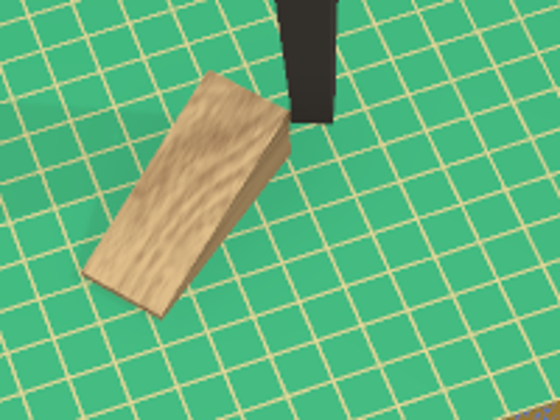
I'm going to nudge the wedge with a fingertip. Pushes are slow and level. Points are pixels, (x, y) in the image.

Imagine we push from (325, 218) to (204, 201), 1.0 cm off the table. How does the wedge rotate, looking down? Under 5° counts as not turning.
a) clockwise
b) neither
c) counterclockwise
a
